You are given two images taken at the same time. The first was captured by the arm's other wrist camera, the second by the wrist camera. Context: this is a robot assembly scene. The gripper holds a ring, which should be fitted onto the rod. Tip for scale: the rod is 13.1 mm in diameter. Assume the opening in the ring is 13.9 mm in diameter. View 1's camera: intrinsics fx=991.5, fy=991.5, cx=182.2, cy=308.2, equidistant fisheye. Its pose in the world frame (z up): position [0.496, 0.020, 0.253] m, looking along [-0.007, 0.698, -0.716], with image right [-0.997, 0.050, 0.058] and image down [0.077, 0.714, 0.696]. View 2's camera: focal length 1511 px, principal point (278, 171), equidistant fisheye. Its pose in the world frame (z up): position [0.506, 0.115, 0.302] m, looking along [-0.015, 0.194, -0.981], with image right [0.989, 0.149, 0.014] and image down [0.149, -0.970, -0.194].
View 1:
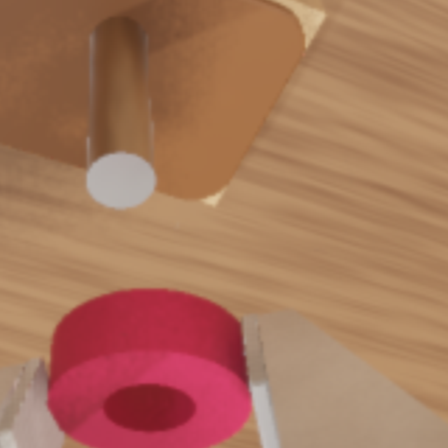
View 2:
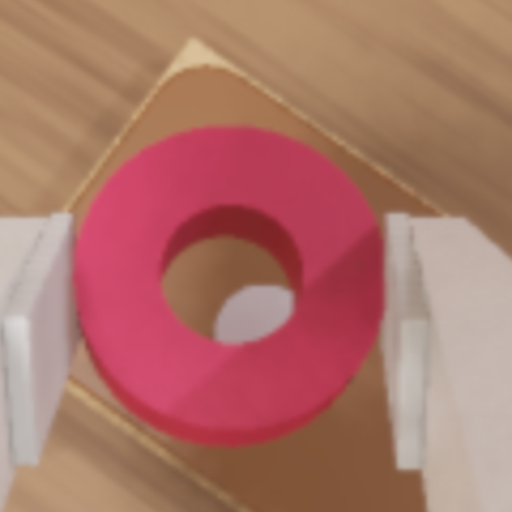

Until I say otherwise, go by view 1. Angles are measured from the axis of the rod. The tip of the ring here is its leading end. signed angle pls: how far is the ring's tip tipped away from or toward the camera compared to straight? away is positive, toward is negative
-9°
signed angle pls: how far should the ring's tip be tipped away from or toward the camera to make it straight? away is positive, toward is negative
+9°
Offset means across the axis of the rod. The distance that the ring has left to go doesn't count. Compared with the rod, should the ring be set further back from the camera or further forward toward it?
Further back
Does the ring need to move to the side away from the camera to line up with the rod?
Yes
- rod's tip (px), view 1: (120, 181)
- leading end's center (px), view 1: (149, 347)
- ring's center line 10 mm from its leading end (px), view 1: (149, 402)
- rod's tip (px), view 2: (264, 333)
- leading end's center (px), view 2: (225, 301)
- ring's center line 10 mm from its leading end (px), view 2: (231, 275)
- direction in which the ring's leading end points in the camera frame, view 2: [-0.09, 0.33, 0.94]
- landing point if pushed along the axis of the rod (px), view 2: (232, 338)
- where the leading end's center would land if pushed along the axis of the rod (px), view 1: (141, 174)
